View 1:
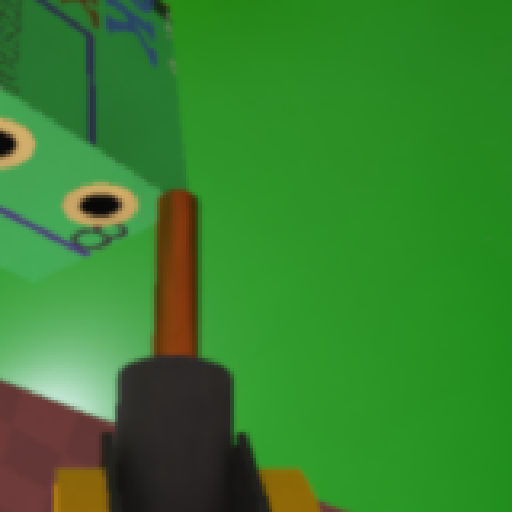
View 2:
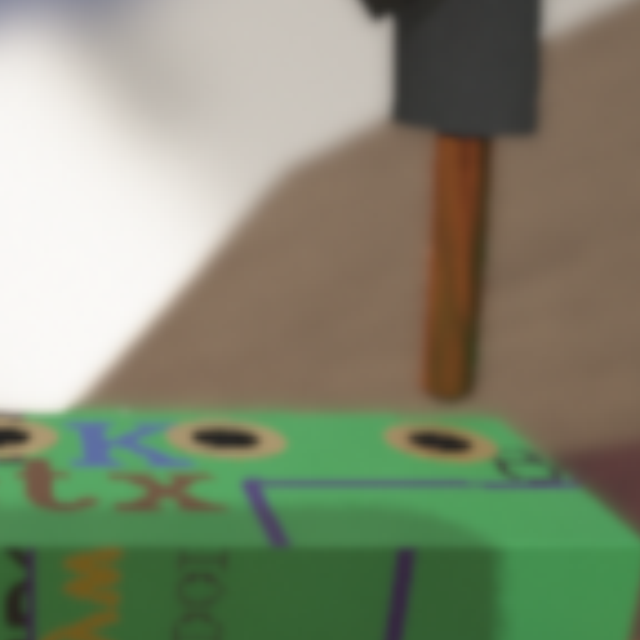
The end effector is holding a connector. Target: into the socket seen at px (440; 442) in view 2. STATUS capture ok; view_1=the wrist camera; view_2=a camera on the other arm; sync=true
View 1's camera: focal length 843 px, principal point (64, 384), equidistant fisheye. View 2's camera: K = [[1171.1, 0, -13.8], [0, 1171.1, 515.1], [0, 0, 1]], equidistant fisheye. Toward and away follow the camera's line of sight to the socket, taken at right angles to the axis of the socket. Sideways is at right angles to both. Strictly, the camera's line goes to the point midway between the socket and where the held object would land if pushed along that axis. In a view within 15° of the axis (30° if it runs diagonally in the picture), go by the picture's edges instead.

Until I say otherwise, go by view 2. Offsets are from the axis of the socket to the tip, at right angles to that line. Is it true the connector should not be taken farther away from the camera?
Yes
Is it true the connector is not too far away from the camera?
No
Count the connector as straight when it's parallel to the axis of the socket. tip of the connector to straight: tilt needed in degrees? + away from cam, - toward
-4°
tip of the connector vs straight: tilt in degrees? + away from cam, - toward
+4°
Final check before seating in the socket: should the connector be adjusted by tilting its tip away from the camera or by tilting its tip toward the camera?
It should be adjusted by tilting its tip 4° toward the camera.
